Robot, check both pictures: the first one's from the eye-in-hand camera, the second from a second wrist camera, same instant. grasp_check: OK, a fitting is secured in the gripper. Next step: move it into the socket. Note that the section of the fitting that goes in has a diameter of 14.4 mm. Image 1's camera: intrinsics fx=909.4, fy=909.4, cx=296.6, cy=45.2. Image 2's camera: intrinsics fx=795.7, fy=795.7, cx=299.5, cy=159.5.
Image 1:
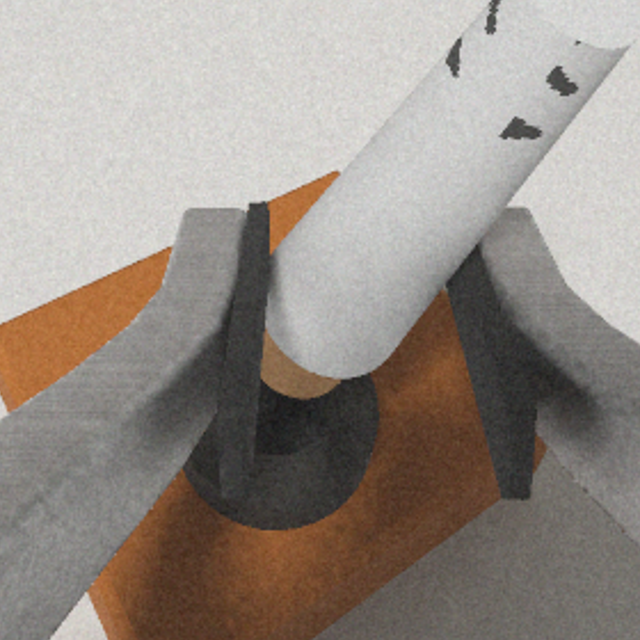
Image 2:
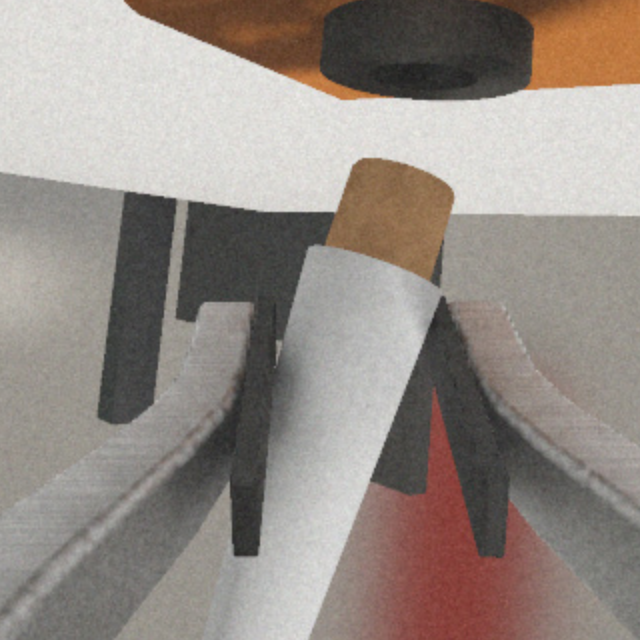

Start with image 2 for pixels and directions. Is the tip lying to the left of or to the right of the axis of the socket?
left
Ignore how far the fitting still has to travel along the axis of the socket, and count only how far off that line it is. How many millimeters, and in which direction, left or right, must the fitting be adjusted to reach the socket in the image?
1.5 mm, right
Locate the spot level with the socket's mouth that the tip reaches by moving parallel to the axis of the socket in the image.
(411,77)
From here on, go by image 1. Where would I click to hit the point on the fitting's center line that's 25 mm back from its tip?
(368,256)
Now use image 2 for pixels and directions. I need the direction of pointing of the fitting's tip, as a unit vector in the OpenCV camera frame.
[0.33, -0.90, 0.27]
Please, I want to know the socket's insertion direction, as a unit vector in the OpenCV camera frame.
[0.09, -0.99, 0.13]
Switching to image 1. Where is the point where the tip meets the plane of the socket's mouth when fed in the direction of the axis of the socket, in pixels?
(288,399)
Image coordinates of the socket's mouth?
(277,403)
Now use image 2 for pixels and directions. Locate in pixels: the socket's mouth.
(423,77)
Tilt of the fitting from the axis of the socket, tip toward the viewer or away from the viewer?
away
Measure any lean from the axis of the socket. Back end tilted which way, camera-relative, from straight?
Toward the camera.
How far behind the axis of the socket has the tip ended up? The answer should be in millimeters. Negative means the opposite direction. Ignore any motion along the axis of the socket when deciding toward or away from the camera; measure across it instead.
0.5
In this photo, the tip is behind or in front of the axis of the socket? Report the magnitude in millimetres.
0.5 mm behind
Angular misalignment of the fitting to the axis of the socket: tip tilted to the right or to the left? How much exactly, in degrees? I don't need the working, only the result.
13° right
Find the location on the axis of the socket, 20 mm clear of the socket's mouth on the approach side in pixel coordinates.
(411,224)
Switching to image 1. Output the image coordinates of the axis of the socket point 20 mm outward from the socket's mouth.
(288,321)
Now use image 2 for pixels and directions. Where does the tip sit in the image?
(404,179)
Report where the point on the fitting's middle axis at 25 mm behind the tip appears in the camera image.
(344,360)
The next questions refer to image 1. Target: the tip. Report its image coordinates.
(296,344)
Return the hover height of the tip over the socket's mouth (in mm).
14.1
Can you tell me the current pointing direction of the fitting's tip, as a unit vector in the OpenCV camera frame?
[-0.32, 0.62, 0.72]
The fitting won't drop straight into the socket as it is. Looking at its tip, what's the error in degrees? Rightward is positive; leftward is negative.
-15°
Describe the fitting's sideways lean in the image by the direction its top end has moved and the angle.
Right, 15°
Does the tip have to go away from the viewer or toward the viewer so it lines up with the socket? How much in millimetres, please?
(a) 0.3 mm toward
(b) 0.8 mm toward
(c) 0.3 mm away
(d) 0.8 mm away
b
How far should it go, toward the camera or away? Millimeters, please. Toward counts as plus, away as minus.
+0.8 mm
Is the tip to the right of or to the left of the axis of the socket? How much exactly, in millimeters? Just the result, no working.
1.3 mm right
